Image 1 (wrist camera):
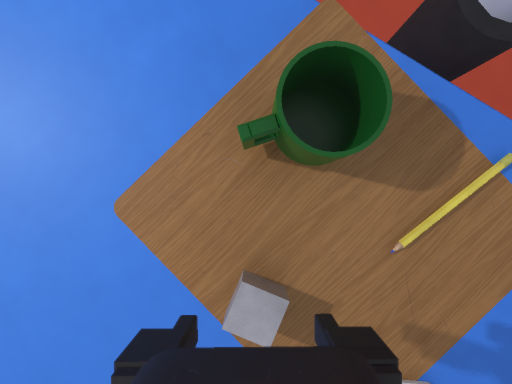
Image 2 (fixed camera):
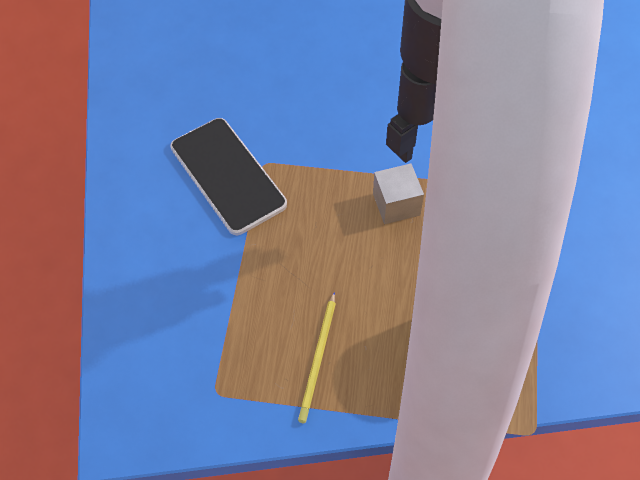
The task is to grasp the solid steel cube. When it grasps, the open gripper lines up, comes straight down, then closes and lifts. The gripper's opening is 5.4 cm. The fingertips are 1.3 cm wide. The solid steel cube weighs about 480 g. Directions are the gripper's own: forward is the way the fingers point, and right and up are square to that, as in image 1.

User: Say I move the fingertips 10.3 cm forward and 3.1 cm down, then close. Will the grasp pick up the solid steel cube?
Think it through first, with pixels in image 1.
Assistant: Open fingertips: [219, 316] and [291, 315]
Their height above the table: 4.3 cm
Way in: clear.
Between the pads: nothing. They close 0.3 cm short of it.
Answer: No

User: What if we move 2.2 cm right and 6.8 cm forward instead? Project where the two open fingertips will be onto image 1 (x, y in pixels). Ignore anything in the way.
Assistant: [248, 287] and [331, 287]

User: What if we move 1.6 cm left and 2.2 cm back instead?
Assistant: [149, 350] and [283, 349]

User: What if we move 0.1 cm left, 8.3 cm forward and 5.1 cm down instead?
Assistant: [216, 355] and [294, 354]

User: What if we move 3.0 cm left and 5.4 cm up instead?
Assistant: [132, 212] and [249, 211]

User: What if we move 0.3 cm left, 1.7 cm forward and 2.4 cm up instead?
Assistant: [197, 267] and [302, 266]

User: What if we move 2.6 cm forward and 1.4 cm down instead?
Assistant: [205, 335] and [306, 334]

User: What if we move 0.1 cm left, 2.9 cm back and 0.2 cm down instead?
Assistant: [183, 363] and [323, 362]

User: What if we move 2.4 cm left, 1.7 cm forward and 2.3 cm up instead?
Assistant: [156, 271] and [261, 270]
